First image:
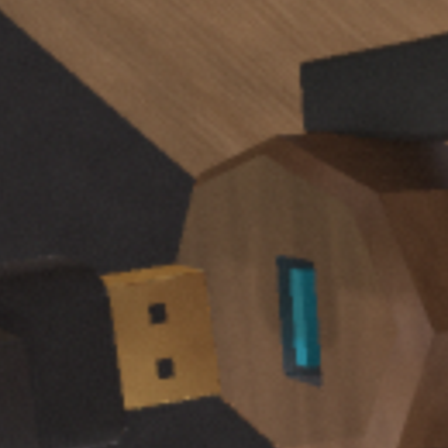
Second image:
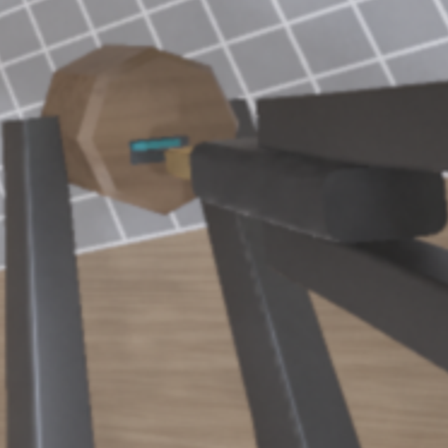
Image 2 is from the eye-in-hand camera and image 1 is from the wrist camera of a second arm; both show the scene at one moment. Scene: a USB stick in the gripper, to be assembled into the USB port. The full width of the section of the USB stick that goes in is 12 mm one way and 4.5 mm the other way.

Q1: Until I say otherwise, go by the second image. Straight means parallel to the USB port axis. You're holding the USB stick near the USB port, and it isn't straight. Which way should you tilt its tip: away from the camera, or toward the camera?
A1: toward
